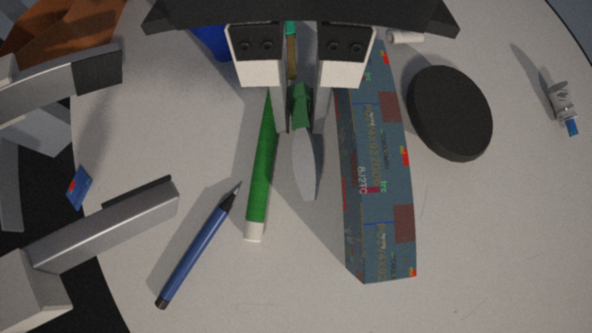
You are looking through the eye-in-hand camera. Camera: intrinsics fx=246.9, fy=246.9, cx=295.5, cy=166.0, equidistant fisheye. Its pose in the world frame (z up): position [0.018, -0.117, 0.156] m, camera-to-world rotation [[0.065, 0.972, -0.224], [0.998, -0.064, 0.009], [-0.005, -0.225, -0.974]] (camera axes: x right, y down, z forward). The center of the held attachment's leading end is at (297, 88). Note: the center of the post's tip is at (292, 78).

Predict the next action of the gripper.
Swing the held attachment's tail end 4° left and 9° towards the camera, pivoting on its leading end. Twist it 25° clockwise, as seen from its tail end. Move the held attachment 3 mm left. Then guide it straight on.

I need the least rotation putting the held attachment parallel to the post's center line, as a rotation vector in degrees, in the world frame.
[0, -9, -4]

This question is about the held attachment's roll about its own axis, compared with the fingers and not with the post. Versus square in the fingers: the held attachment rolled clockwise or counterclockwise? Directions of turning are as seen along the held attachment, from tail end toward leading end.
counterclockwise

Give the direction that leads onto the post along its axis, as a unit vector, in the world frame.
[-1.00, 0.02, 0.00]

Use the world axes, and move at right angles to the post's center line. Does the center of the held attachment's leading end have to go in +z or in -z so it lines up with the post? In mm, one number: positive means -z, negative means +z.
0

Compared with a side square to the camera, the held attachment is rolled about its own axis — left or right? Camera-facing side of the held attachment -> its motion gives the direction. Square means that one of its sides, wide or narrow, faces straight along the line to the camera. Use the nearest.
left

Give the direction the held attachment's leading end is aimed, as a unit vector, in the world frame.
[-0.99, -0.05, 0.15]
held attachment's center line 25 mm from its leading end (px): (301, 127)
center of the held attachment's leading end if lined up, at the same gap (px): (292, 88)
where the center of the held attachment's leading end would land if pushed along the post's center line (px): (296, 78)
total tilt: 9°
